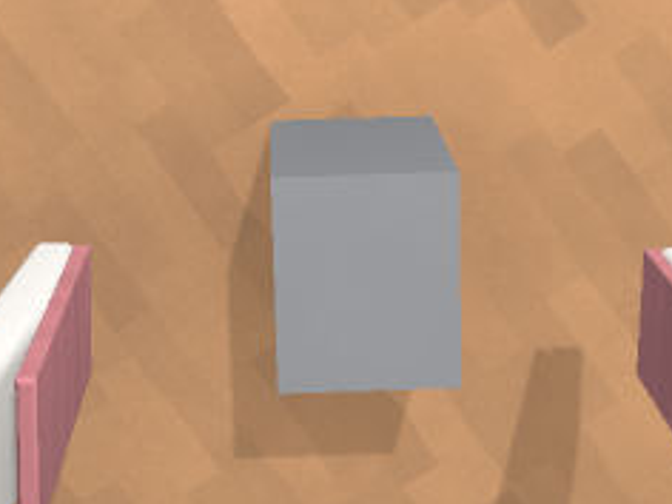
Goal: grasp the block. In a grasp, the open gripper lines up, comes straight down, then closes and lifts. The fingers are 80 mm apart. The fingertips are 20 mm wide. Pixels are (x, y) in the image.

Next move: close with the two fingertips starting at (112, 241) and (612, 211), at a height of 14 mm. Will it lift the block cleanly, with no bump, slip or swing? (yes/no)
yes
